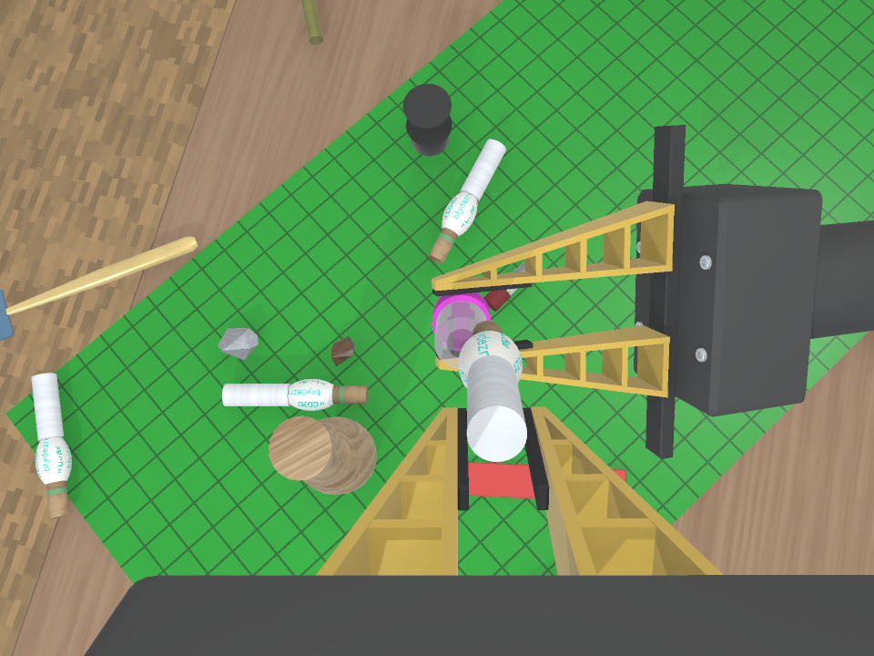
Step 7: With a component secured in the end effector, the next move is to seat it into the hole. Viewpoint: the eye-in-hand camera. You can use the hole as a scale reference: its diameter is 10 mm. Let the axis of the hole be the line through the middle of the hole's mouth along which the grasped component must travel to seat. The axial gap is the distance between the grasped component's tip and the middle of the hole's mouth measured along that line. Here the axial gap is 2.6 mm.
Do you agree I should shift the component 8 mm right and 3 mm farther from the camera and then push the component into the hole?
Not yet. That move goes the wrong way. Swing the component's rear end 3° farther from the camera, pivoting on its leading end. Move the component 8 mm left and 3 mm farther from the camera. Then guide it straight in.
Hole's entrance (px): (461, 343)
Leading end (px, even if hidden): (487, 335)
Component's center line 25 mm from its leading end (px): (489, 358)
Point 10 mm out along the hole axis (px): (462, 353)
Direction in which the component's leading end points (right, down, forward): [0.04, -0.25, 0.97]
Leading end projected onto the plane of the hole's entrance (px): (486, 332)
